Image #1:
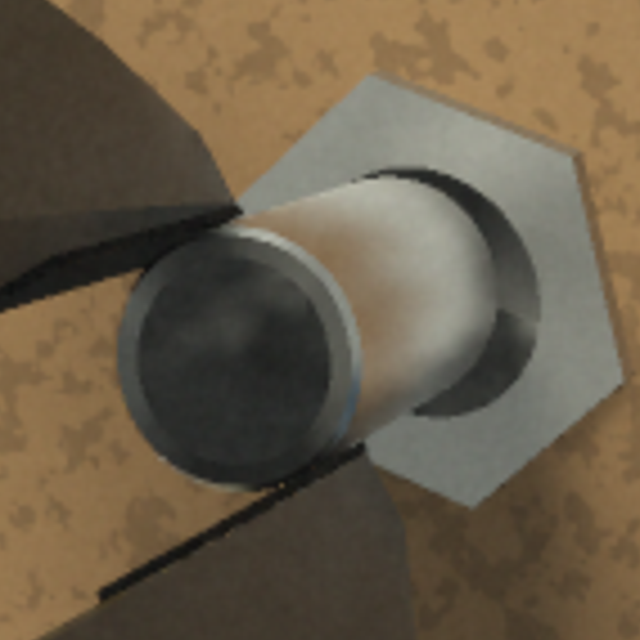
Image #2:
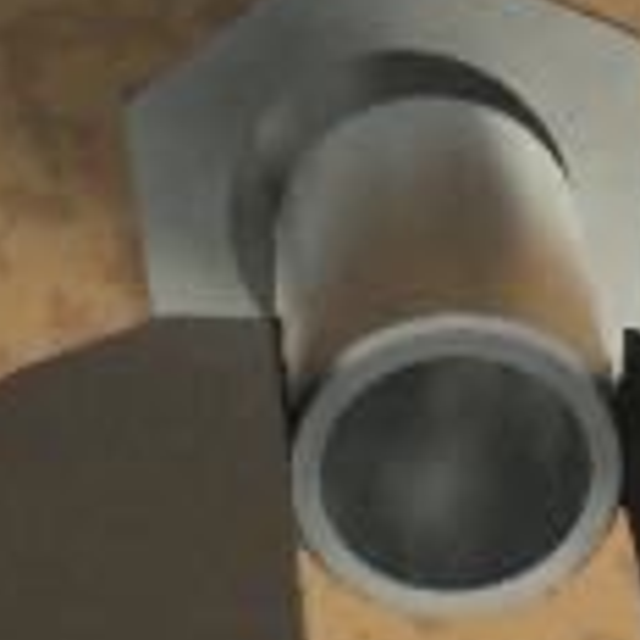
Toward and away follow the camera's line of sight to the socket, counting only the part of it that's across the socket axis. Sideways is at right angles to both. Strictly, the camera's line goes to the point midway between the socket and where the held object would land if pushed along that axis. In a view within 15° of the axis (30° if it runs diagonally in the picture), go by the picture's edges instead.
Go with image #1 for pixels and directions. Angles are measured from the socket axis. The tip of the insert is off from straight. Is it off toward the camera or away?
away
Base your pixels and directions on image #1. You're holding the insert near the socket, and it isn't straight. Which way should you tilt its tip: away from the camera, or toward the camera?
toward
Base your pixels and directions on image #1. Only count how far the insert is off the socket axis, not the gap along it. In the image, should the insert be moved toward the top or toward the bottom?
Bottom
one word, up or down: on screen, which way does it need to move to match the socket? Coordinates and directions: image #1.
down
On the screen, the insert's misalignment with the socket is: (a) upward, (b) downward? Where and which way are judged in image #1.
(a) upward
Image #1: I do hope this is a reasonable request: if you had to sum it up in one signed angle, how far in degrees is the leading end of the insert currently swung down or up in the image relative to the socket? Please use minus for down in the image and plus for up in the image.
-4°
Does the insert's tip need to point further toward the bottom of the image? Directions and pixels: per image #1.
No
